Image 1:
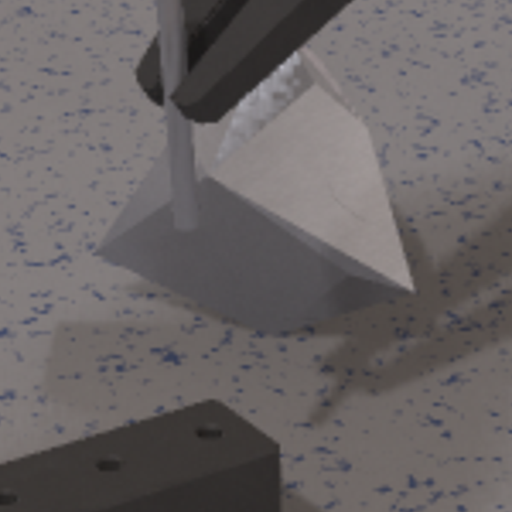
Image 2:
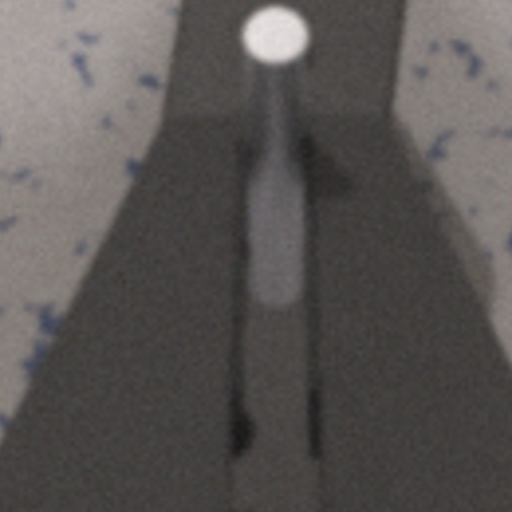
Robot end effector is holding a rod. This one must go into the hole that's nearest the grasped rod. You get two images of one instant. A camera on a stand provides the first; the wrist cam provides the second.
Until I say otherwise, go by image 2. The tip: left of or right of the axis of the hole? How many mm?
4.2 mm right
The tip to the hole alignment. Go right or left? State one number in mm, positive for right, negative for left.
-4.2
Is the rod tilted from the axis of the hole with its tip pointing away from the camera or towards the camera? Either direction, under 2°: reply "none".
Towards
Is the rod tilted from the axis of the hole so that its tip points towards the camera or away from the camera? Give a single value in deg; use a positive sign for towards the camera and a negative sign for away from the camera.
2.8
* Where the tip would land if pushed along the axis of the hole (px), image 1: (196, 424)
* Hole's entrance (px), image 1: (210, 431)
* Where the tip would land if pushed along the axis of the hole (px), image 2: (269, 431)
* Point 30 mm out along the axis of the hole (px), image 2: (229, 331)
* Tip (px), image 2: (275, 283)
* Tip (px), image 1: (187, 224)
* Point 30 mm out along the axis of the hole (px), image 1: (204, 292)
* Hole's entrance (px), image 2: (229, 431)
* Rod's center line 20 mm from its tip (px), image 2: (275, 185)
